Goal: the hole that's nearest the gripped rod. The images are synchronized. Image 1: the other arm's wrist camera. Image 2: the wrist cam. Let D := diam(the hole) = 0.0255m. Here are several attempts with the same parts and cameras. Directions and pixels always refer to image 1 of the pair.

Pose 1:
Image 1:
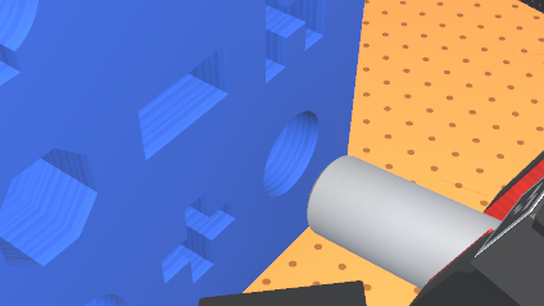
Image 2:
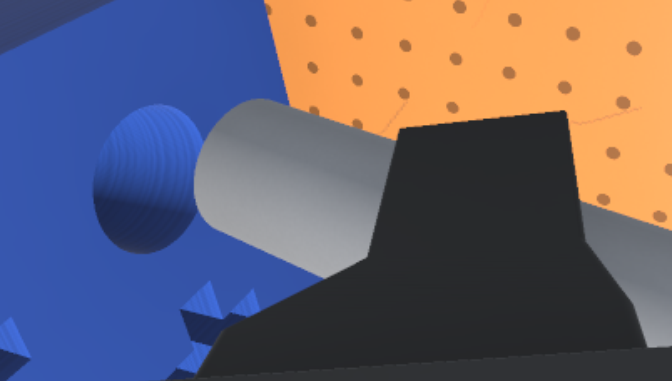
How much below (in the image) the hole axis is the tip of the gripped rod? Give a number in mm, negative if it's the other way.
4
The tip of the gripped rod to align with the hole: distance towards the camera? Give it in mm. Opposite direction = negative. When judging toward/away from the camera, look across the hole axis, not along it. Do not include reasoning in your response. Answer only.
6
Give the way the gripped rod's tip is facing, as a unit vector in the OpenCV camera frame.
[-0.70, -0.45, 0.55]

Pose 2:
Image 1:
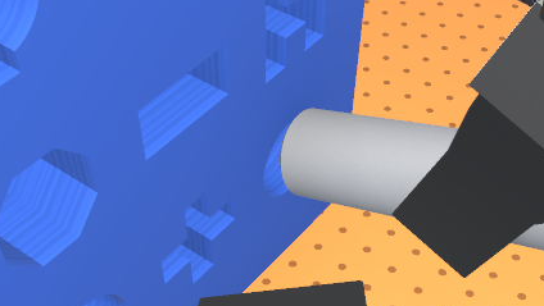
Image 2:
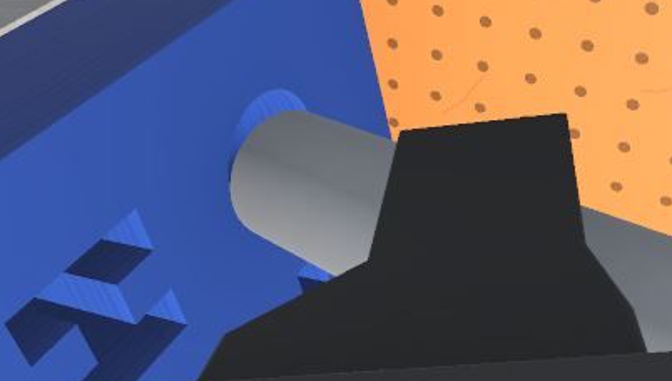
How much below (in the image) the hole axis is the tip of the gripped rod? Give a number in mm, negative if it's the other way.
-2
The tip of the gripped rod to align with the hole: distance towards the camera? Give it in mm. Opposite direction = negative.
-3
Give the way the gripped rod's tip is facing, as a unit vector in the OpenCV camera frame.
[-0.75, -0.26, 0.60]
